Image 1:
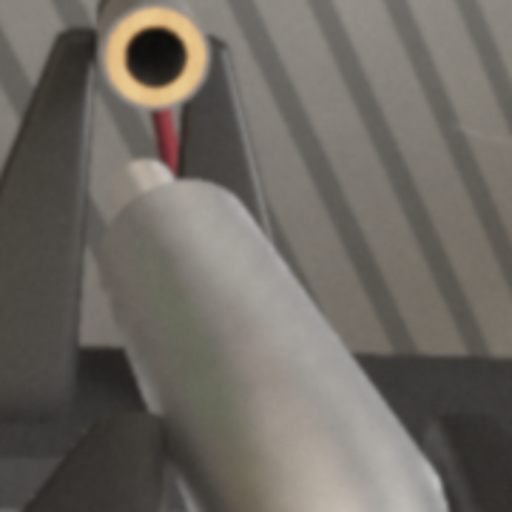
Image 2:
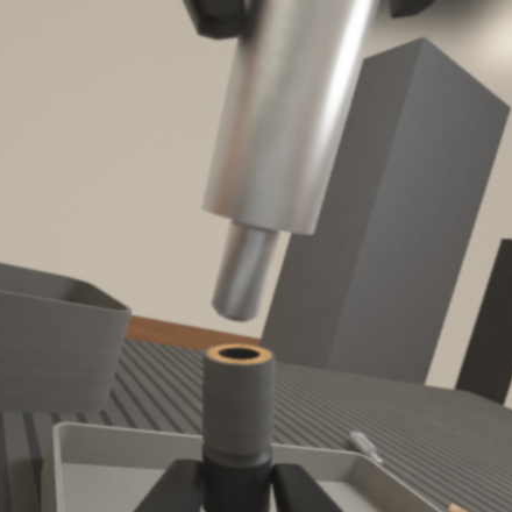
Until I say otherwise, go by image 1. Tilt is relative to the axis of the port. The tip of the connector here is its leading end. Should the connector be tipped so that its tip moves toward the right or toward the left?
Its tip should move toward the right.
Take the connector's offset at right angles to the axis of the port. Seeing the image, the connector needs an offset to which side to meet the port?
The right
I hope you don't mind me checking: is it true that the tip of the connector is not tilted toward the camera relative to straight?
No
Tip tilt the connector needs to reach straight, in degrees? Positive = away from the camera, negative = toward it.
+11°
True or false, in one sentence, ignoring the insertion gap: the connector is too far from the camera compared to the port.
True, it is too far from the camera.
